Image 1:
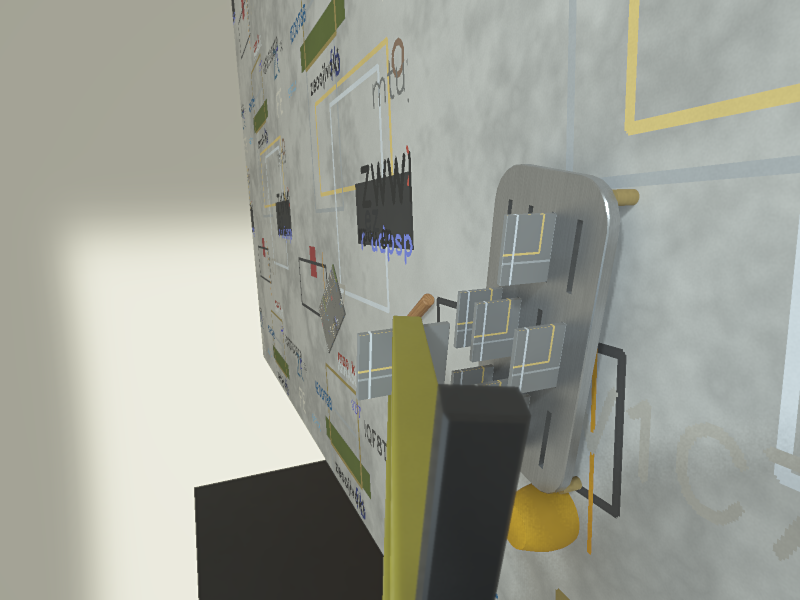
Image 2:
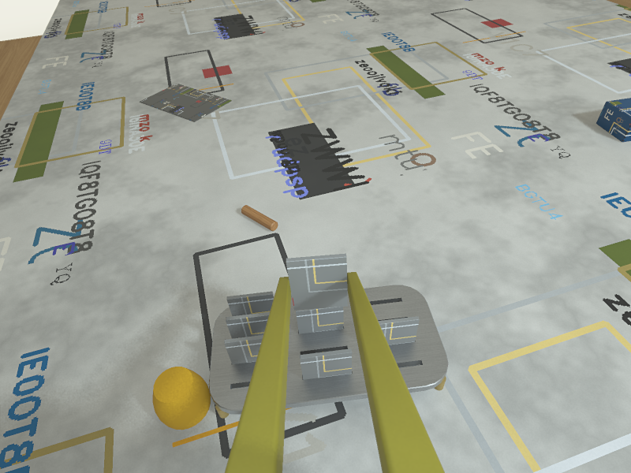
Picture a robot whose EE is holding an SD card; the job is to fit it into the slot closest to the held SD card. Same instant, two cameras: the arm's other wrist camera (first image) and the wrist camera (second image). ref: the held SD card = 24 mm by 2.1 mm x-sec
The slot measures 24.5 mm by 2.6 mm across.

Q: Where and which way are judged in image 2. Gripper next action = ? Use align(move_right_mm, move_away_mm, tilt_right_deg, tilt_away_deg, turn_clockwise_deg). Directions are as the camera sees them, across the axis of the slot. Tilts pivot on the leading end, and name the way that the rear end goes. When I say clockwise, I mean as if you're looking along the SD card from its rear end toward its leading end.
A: align(-0.1, 0.2, 1, 0, -3)
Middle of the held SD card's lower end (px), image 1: x=446, y=353
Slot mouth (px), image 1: x=536, y=340
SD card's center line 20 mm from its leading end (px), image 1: x=392, y=362
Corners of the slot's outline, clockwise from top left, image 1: x=538, y=308, x=542, y=310, x=533, y=371, x=529, y=368
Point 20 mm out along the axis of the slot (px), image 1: x=489, y=347
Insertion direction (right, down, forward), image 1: [0.92, -0.11, 0.37]
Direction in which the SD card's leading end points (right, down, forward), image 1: [0.92, -0.12, 0.36]
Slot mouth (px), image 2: x=324, y=350
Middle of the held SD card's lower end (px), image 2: x=320, y=306
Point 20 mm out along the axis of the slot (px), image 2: x=322, y=328
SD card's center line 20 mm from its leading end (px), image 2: x=318, y=277
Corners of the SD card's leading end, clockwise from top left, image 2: x=294, y=306, x=347, y=302, x=347, y=306, x=294, y=310
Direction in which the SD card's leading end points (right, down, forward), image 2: [0.06, 0.71, 0.70]
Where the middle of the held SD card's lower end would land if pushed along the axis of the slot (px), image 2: x=324, y=351
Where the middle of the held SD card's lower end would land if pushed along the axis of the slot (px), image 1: x=536, y=340
